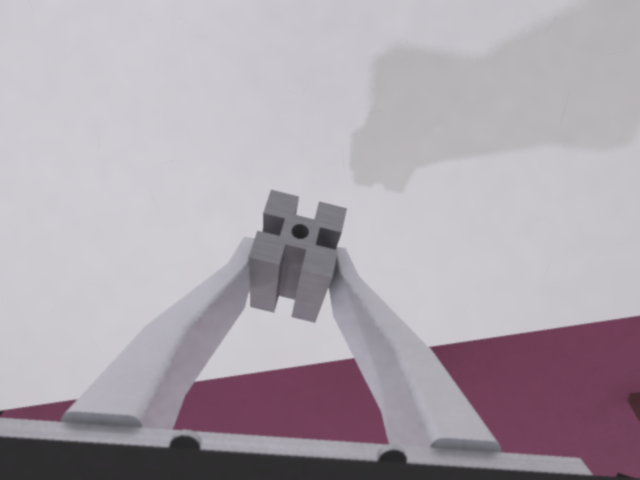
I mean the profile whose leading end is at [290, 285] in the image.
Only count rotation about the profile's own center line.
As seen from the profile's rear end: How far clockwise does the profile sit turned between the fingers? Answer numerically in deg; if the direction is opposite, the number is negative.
9
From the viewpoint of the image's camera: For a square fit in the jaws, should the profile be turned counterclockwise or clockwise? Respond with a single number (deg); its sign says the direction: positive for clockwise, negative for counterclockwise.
-9
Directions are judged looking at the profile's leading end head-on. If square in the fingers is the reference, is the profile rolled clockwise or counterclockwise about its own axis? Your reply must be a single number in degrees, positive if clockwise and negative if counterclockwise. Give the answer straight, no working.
-9
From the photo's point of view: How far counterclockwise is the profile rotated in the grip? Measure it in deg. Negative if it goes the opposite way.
-9
